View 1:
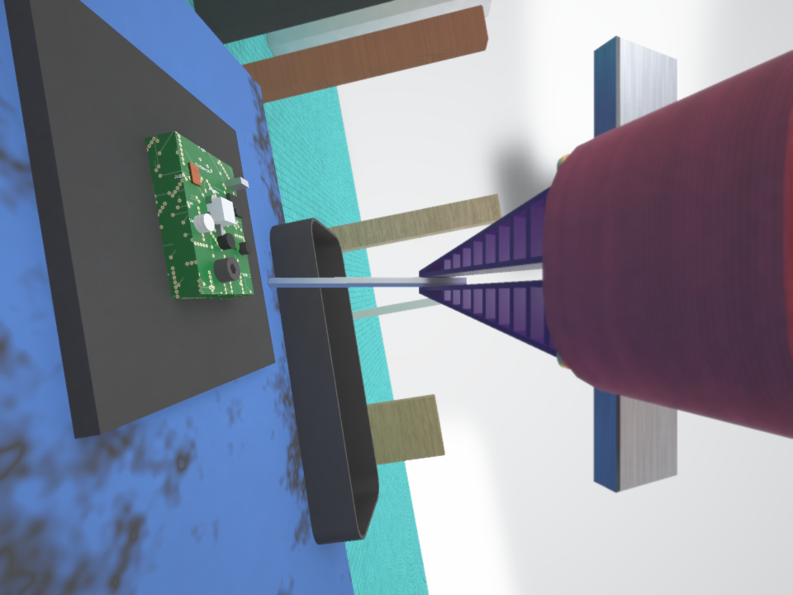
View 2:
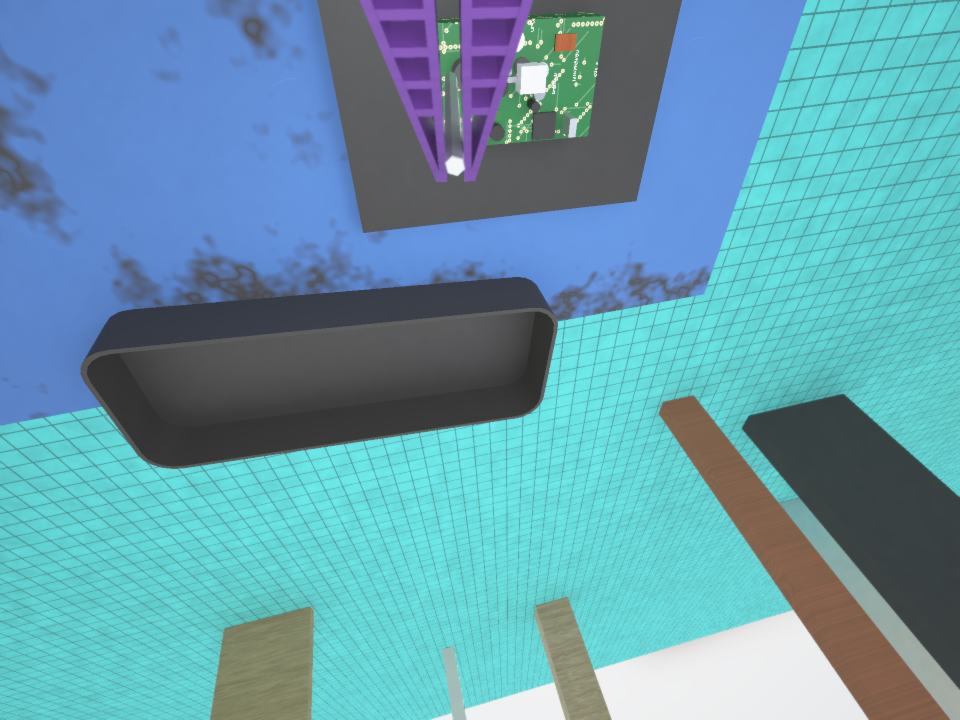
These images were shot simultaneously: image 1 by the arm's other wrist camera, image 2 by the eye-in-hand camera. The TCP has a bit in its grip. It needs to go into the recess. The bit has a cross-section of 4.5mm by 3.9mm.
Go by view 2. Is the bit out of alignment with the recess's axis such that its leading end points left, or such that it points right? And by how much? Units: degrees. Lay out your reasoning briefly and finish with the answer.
Leading end at (451, 78)
50 mm back along its center line: (452, 120)
If it were straight, that would be at (484, 118)
The difference has a component of 31.3 px left
At about 3.56 px/mm, that's 31.3 / 3.56 = 8.8 mm
Its tail end leans asin(8.8 / 50) = 10° that way, so its leading end points right
So: Right, 10 deg

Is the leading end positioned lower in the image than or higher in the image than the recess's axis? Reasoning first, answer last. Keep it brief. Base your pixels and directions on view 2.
Leading end at (451, 78), recess at (467, 76)
Gap along the axis ≈ 16.6 mm
Pushed straight in, it lands at (442, 68)
Its miss has a component of 8.8 px up in the image
Scale that way ≈ 3.02 px/mm
Offset = 8.8 / 3.02 = 2.9 mm
So: Higher

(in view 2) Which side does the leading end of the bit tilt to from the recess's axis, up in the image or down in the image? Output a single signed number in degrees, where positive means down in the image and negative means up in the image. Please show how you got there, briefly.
Leading end at (451, 78)
50 mm back along its center line: (452, 120)
If it were straight, that would be at (484, 118)
The difference has a component of 0.7 px down in the image
At about 3.96 px/mm, that's 0.7 / 3.96 = 0.2 mm
Its tail end leans asin(0.2 / 50) = 0° that way
So: 0

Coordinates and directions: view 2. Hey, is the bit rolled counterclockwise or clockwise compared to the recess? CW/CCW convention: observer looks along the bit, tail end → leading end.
Counterclockwise
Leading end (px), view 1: (269, 282)
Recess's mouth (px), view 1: (233, 268)
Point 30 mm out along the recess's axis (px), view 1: (298, 256)
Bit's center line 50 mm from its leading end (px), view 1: (384, 282)
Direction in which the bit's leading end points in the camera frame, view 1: [-1.00, 0.00, 0.10]
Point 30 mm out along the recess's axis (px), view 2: (486, 95)
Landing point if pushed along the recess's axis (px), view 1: (234, 289)

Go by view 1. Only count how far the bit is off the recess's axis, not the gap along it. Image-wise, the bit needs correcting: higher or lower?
Higher

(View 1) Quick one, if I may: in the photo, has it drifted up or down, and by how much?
Down, 9.0 mm
